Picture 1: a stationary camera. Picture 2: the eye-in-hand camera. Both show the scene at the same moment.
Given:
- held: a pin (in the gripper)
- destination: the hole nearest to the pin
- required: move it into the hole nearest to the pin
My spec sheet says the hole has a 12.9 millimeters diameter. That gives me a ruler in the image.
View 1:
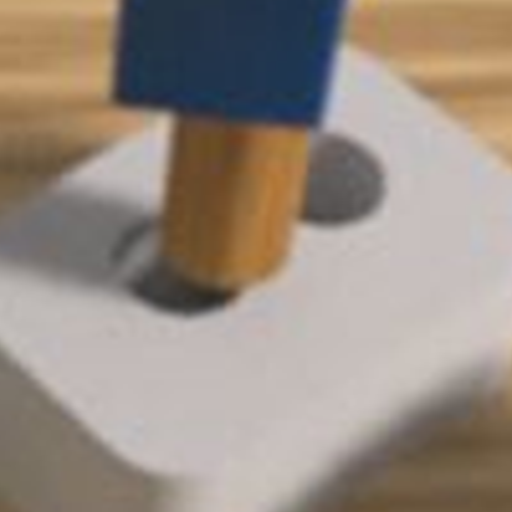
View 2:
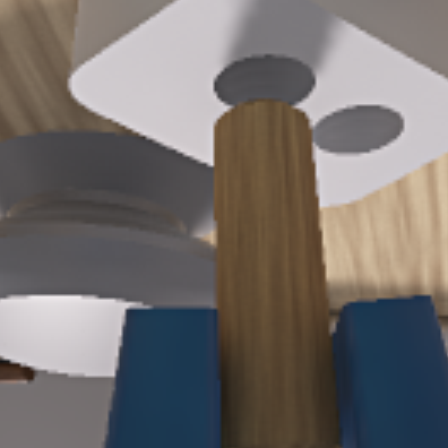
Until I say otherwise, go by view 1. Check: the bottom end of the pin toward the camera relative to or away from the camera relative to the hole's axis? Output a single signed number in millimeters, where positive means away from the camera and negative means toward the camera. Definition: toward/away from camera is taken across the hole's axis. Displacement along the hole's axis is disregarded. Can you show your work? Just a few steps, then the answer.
View 1: tip at (223, 251), hole at (182, 264)
View 2: tip at (261, 118), hole at (264, 84)
Let g be the gap along the axis, d the offset away from view 1's camera, and s the offset to the right in view 1
s ≈ 3.5 mm
In view 1 it looks 1.7 mm out along the axis: 0.68 g + 0.74 d - 0.01 s = 1.7
In view 2 it looks -0.7 mm across the axis (right is positive): 0.99 d - 0.1 s = -0.7
Solving: g = 2.9 mm, d = -0.4 mm
Final answer: -0.4

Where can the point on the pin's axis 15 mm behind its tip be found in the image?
(240, 135)

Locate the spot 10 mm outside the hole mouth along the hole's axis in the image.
(192, 189)

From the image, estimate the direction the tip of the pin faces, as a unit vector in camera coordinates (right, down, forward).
[-0.06, 0.62, 0.78]

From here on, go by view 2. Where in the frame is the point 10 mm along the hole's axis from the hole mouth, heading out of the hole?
(268, 149)

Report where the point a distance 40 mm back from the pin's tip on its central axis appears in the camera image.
(278, 411)

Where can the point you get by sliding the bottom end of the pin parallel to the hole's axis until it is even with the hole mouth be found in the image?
(260, 100)

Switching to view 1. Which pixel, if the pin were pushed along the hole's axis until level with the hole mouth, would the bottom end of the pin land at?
(219, 272)
